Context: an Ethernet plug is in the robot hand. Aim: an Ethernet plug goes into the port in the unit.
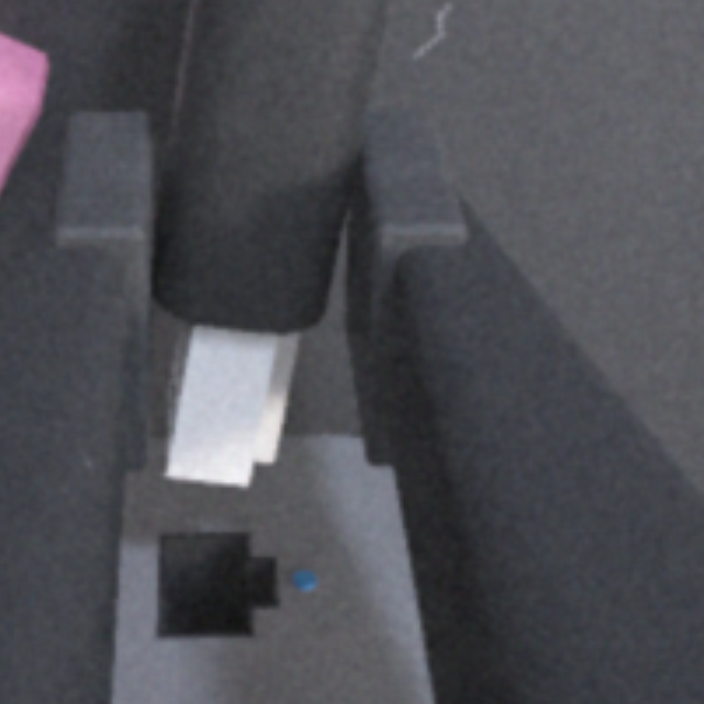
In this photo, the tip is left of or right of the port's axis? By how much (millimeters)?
0 mm

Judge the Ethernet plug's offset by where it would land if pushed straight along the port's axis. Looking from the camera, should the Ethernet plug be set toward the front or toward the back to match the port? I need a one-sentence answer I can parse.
It should be set toward the front.

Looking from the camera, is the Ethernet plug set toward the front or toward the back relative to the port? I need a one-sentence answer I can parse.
It is set toward the back.

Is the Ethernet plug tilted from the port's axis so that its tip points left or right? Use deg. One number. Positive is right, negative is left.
-9

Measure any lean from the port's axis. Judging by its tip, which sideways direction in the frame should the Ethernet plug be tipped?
Right

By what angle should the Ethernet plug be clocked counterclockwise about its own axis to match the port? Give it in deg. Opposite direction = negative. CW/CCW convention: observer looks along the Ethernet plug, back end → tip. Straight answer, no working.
0

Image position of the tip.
(206, 438)

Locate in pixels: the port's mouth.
(205, 583)

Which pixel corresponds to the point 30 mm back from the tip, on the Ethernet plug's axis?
(267, 120)

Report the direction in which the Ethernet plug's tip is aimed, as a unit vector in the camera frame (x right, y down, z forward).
[-0.17, 0.92, 0.36]

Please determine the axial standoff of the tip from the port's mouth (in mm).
12 mm

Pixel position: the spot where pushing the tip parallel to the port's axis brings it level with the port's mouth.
(206, 558)

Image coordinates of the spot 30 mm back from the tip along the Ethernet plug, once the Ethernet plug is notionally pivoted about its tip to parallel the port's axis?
(207, 113)
